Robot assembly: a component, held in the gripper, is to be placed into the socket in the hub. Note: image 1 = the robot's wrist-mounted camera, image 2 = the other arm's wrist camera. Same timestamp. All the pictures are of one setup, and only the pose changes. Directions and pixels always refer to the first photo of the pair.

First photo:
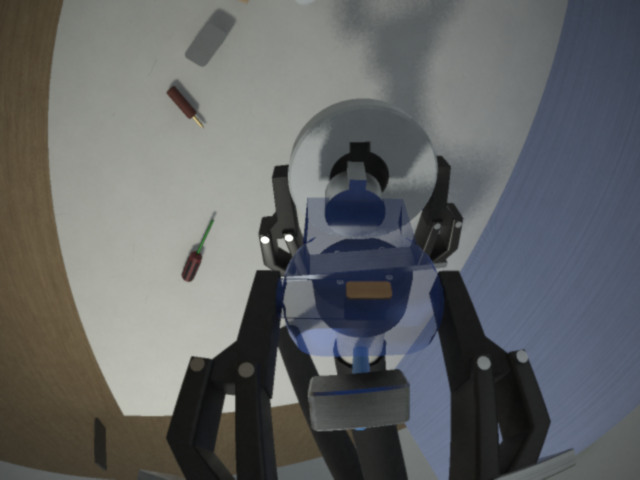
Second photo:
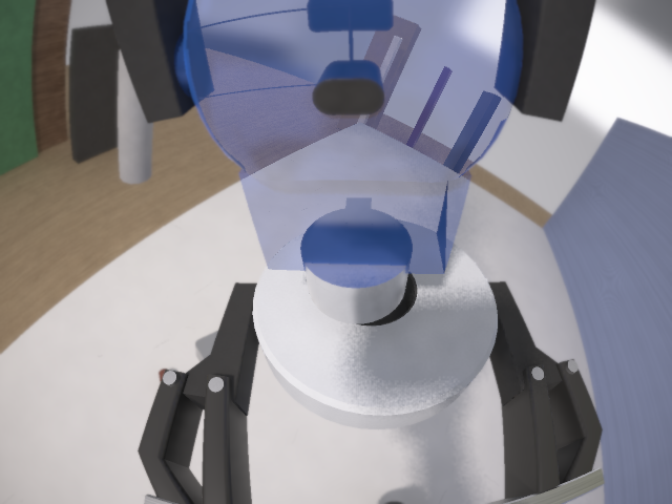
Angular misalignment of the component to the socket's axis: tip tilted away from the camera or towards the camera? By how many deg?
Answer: 3.5° towards
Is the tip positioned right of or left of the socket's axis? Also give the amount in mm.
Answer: 5 mm left
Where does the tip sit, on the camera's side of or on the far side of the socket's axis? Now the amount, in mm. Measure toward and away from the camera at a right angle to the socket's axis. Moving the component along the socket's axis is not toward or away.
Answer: 4 mm to the far side
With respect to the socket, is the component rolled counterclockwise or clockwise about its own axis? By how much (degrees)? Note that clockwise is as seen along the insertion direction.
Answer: 2.7° clockwise
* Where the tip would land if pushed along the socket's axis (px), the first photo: [351, 187]
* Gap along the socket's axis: 6 mm

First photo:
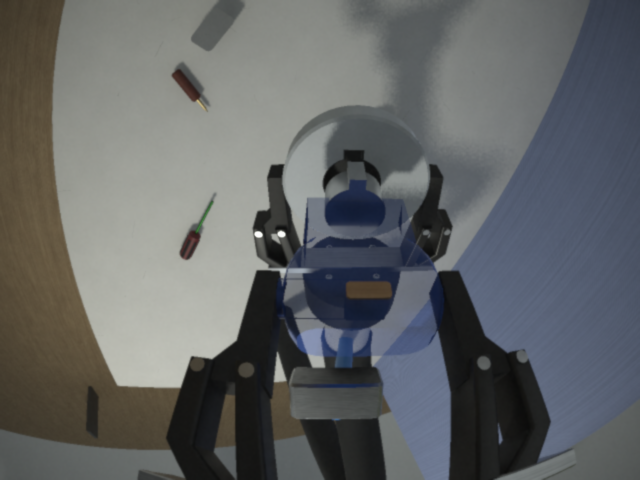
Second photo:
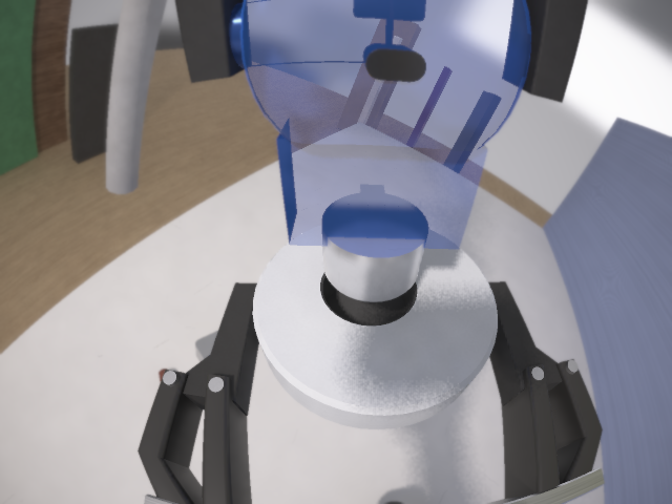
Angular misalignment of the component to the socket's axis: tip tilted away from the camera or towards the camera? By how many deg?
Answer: 0.0°
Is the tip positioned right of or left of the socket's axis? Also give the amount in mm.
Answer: 0 mm
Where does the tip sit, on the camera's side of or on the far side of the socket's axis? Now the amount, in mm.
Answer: 0 mm
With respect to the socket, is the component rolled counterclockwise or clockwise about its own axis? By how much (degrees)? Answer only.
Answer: 0.0°
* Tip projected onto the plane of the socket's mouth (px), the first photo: [351, 183]
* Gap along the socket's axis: 9 mm

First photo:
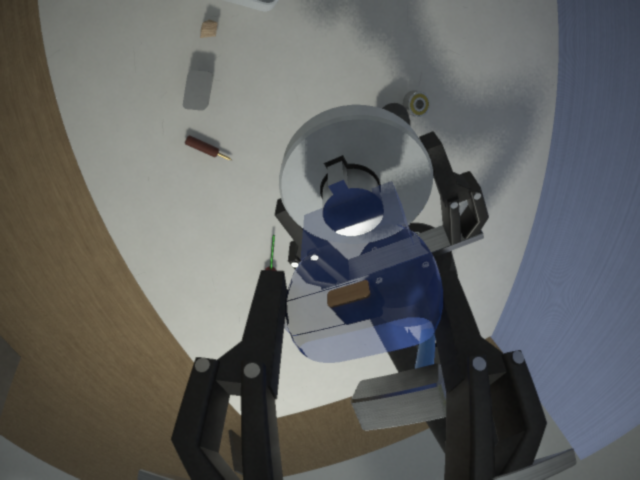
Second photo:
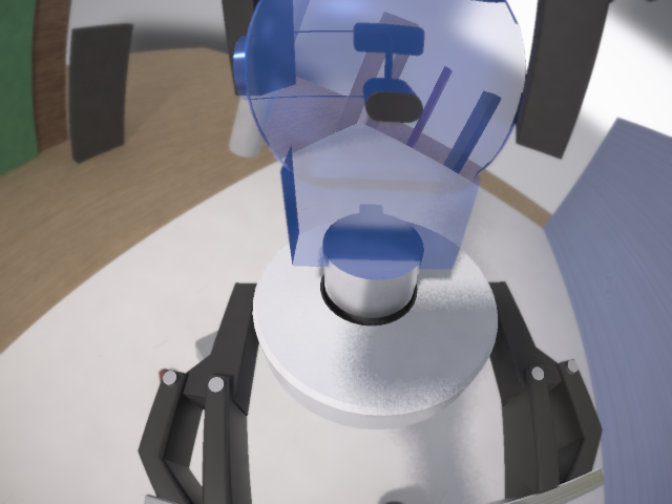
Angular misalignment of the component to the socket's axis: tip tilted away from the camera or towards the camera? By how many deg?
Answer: 0.0°
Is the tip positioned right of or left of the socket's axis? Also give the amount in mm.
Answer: 0 mm
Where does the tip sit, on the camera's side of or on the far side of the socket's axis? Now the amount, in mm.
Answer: 0 mm
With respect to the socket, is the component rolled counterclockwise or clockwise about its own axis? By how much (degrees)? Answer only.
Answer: 0.0°
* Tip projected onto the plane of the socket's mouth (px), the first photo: [350, 190]
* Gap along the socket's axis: 1 mm

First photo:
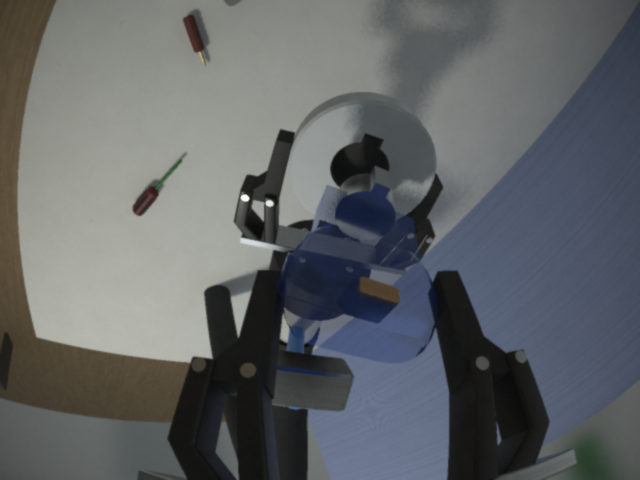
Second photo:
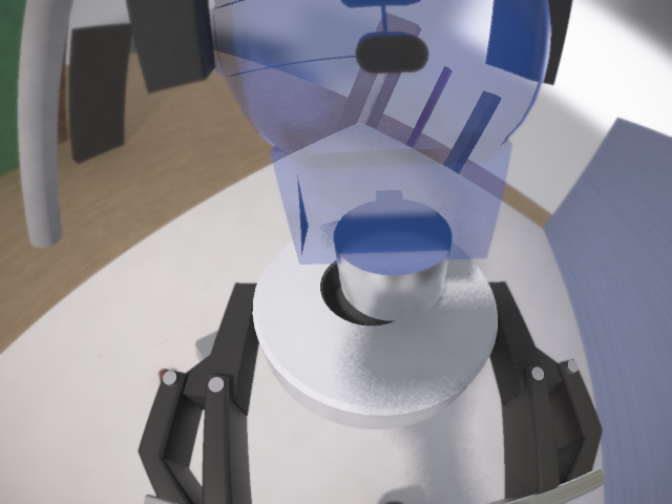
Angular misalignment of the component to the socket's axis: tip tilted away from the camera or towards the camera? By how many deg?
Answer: 3.3° away
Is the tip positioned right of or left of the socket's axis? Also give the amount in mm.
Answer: 1 mm right
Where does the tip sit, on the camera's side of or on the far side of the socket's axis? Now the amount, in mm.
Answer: 10 mm to the far side
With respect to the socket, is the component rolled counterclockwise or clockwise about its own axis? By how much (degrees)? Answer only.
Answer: 2.2° clockwise
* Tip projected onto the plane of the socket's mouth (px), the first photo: [363, 184]
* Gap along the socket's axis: 12 mm

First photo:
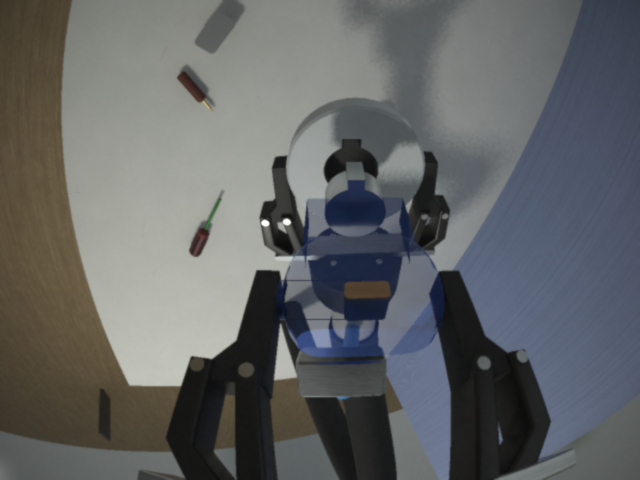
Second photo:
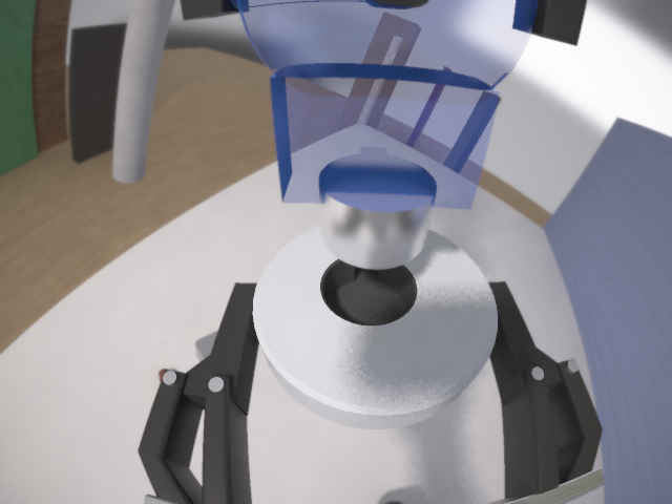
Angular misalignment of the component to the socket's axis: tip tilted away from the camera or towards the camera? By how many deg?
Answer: 0.2° away
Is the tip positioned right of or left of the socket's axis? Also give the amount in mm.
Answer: 0 mm
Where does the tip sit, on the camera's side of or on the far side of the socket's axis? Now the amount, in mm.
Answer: 0 mm
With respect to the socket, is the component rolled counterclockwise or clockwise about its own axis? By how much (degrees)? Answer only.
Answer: 0.0°
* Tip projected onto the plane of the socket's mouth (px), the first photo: [350, 171]
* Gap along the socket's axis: 22 mm

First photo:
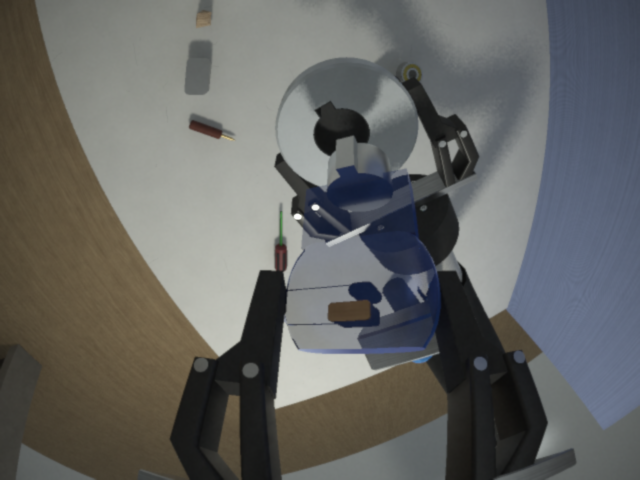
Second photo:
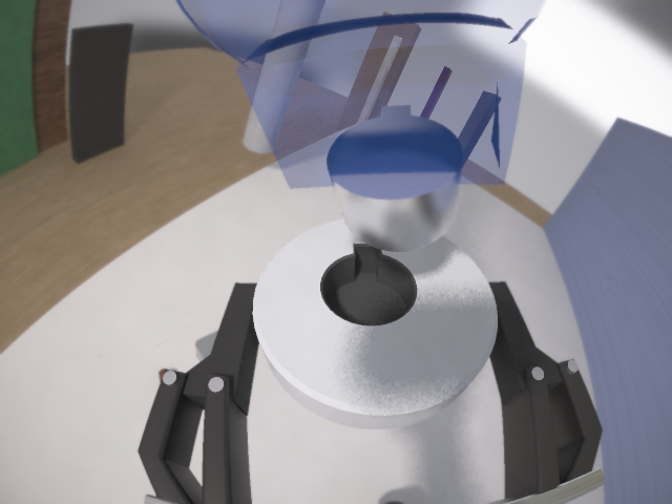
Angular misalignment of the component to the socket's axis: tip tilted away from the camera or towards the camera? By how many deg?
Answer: 16.3° towards
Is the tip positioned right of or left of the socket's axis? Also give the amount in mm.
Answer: 6 mm right
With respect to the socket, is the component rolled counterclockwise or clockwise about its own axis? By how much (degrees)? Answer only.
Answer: 8.5° clockwise
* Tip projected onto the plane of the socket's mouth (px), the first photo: [352, 133]
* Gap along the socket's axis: 33 mm
